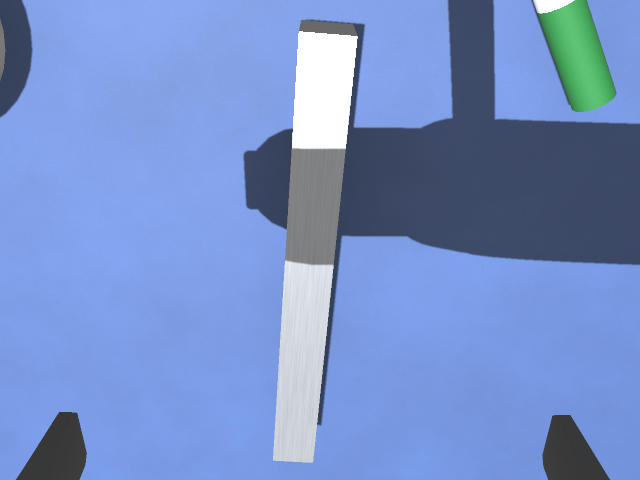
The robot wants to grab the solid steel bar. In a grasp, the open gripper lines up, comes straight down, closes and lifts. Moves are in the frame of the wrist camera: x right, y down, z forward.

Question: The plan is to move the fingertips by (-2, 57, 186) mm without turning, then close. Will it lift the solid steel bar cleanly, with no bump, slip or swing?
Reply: No.

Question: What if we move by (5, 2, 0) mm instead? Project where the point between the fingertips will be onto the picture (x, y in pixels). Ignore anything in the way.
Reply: (338, 444)

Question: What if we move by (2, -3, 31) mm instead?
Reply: (324, 382)
